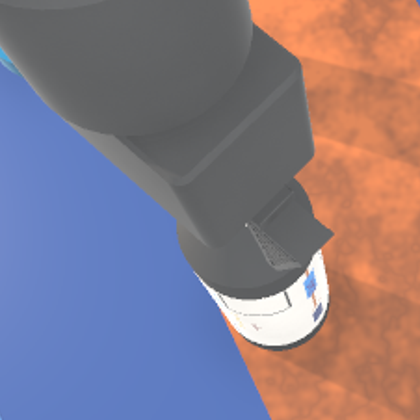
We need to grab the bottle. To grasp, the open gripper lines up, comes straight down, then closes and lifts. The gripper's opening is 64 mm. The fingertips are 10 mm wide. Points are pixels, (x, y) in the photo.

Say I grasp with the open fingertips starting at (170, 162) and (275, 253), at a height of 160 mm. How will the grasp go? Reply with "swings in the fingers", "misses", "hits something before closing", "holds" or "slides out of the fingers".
holds
